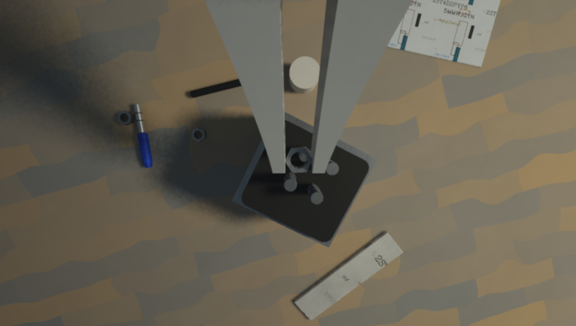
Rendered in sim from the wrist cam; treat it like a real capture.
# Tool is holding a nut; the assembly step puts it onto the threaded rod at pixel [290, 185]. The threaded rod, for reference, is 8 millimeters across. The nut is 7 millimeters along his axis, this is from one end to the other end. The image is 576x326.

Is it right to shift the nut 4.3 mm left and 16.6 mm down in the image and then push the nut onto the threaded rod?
Yes. It's already straight, so go ahead.
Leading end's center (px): x=298, y=159
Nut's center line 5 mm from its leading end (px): x=298, y=160
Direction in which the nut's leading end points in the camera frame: [0.00, -0.13, 0.99]
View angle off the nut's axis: 6°
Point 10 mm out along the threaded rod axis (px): x=290, y=188
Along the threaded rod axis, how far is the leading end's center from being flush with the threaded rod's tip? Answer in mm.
Can't tell exactly when looking along the axis: roughly 0 to 16 mm. A look from the side would help.
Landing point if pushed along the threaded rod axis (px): x=297, y=157
